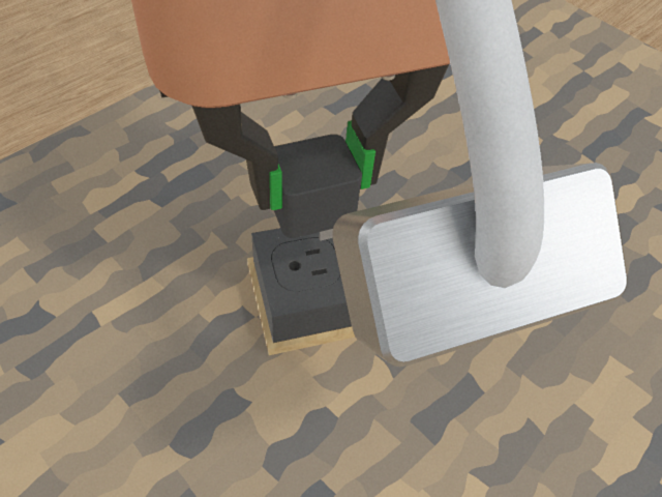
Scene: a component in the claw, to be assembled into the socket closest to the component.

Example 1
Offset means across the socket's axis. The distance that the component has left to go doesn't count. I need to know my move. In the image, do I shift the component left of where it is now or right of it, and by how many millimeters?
Left of it, 2 mm
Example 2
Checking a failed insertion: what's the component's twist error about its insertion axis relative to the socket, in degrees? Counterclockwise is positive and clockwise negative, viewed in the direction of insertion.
4.7°
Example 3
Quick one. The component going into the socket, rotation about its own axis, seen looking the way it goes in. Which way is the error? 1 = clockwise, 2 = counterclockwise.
2
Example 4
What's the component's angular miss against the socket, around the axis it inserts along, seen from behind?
4.7 degrees counterclockwise
